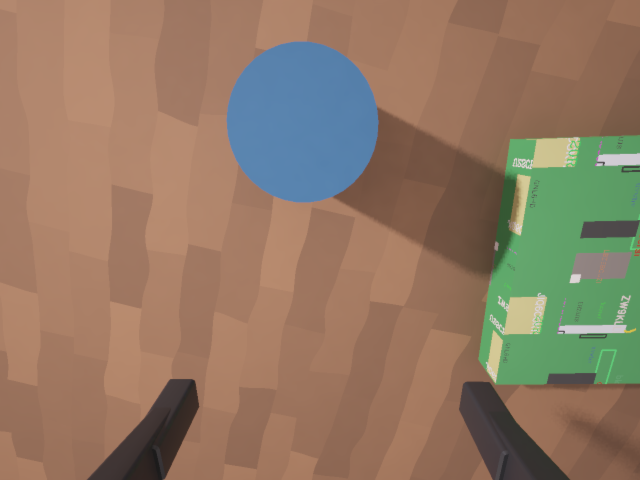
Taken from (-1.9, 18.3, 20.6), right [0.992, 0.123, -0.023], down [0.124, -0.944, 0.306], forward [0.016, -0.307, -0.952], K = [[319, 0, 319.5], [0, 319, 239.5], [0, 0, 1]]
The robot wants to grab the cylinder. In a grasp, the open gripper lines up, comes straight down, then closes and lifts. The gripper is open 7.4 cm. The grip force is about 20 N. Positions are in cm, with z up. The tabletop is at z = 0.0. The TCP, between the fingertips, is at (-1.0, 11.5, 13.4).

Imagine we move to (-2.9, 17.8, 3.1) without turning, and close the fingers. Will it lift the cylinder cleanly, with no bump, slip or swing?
Yes.
